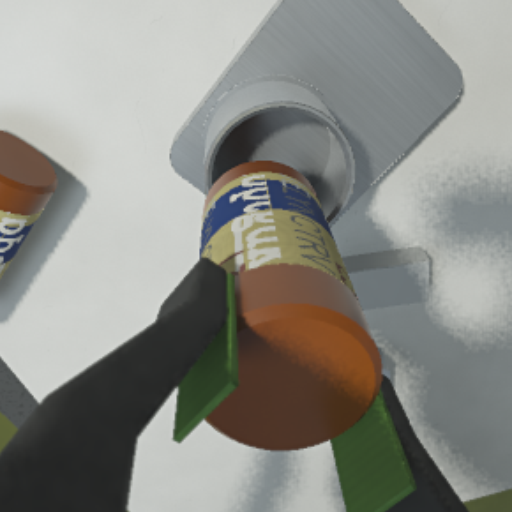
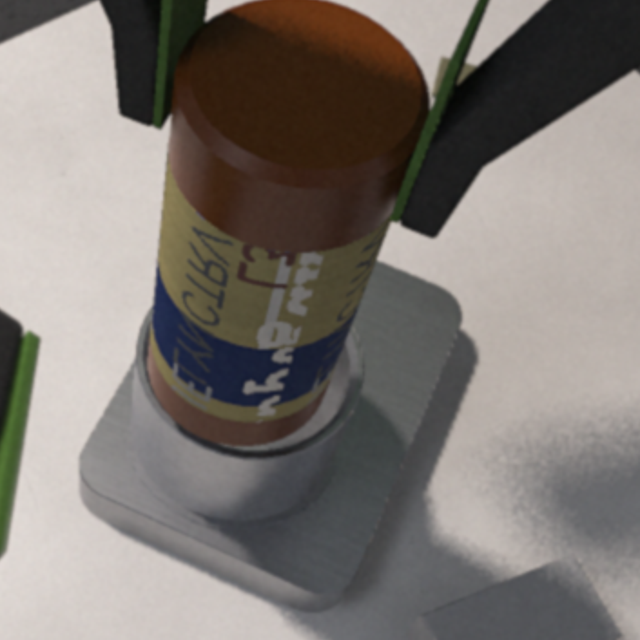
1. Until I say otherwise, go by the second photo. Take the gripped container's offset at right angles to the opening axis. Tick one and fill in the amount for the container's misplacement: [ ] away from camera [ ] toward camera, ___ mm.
Toward camera, 11 mm
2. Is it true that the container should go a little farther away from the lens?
Yes
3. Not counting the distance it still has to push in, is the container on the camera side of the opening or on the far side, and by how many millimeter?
On the camera side, 11 mm.
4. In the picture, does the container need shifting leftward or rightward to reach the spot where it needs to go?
It needs shifting rightward.
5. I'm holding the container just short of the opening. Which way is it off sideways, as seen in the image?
Left.
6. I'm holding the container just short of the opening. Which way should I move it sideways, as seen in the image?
Right.
